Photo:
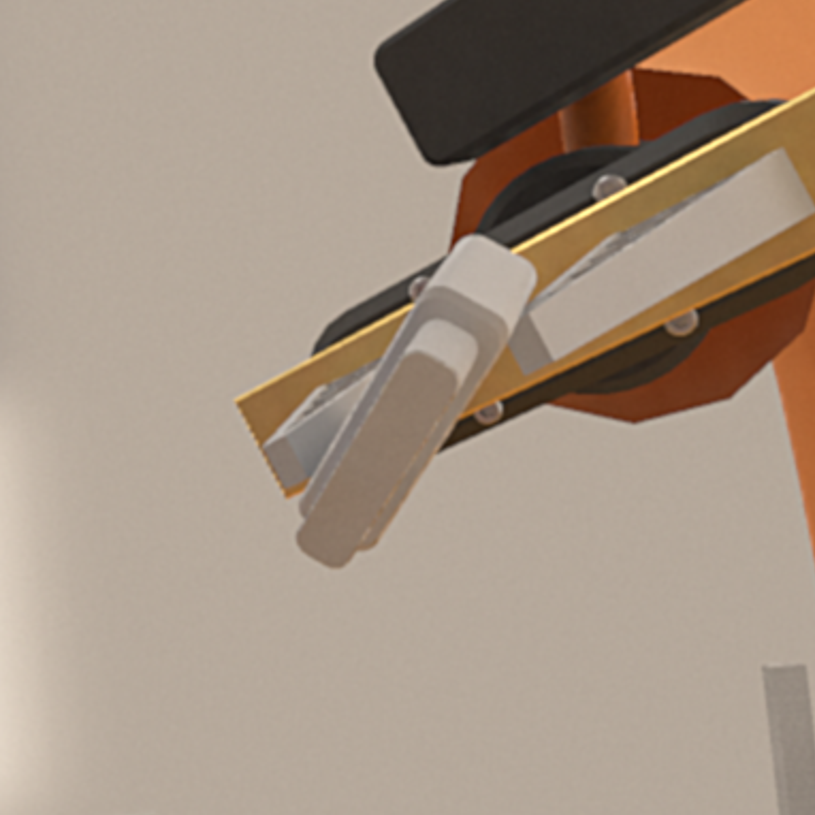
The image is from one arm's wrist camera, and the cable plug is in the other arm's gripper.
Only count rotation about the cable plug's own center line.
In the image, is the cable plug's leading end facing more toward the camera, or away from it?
toward

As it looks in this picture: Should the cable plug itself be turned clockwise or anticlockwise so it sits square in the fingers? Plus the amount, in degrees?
31° clockwise
